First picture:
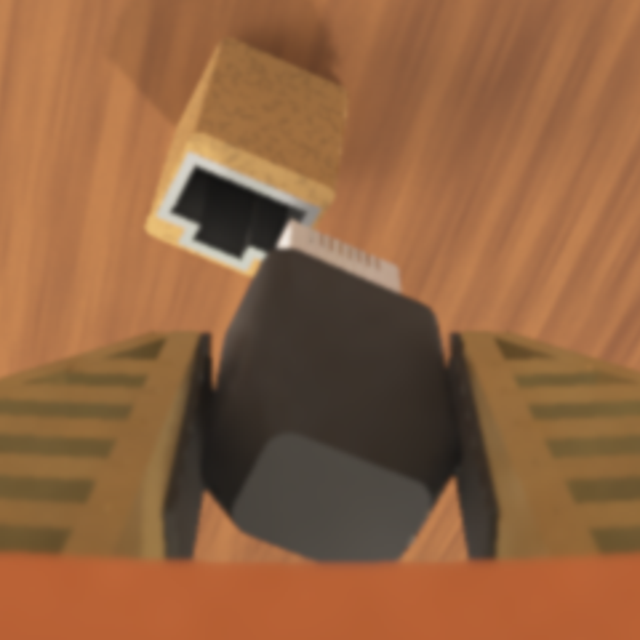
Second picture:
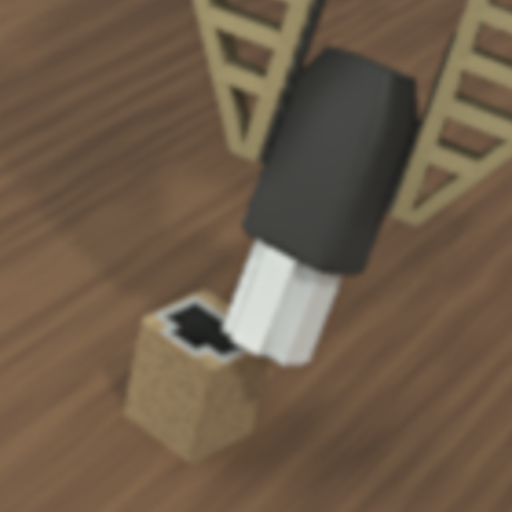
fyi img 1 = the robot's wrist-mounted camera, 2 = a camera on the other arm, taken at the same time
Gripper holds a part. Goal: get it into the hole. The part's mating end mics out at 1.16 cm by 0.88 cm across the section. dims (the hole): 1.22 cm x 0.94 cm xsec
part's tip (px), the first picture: (330, 270)
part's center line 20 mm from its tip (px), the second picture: (313, 221)
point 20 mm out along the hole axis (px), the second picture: (232, 215)
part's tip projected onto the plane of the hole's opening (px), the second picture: (260, 363)
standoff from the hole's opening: 3.0 mm
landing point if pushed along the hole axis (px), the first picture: (333, 251)
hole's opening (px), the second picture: (208, 329)
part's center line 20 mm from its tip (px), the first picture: (330, 357)
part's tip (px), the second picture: (264, 347)
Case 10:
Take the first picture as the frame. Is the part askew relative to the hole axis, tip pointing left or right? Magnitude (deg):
2° left
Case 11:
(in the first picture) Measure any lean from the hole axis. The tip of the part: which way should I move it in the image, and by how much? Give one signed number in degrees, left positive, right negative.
-2°
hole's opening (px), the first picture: (237, 212)
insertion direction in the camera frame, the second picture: [-0.06, 0.83, 0.56]
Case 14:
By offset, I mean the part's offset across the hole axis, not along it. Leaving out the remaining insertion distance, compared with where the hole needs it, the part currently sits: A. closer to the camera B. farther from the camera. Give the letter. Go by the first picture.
B
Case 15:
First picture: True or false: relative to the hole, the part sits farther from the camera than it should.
True
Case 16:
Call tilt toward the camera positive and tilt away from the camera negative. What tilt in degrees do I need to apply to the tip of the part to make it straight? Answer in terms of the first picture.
+21°
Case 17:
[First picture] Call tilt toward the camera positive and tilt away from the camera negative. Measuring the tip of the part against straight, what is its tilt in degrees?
-21°
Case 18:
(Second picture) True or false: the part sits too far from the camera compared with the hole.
False
